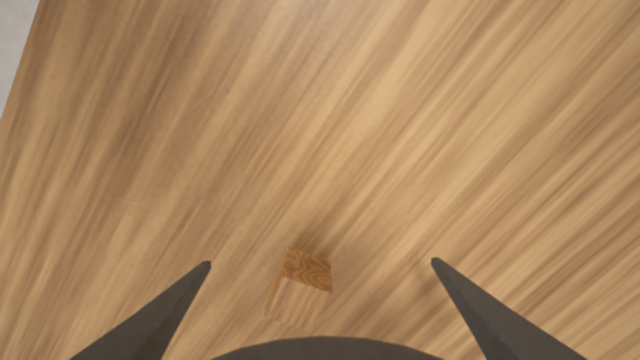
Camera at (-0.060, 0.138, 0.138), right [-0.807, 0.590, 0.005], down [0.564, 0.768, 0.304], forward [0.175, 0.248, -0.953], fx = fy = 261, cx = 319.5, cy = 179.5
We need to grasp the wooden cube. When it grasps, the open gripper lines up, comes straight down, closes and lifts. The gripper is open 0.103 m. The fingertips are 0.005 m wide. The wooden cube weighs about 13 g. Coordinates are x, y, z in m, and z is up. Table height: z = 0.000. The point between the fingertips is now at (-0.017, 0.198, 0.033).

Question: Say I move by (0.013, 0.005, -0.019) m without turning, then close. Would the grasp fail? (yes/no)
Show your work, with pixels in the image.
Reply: Open fingertips: (213, 261) and (401, 258)
Their height above the table: 0.014 m
Way in: clear.
The fingers overlap it by 0.013 m from their tips.
They meet a corner or a slope.
That's too steep for friction to hold.
Answer: yes

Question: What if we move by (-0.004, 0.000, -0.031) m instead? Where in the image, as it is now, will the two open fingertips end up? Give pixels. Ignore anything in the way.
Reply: (237, 227) and (415, 224)

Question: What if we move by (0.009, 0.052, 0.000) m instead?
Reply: (267, 341) and (463, 338)
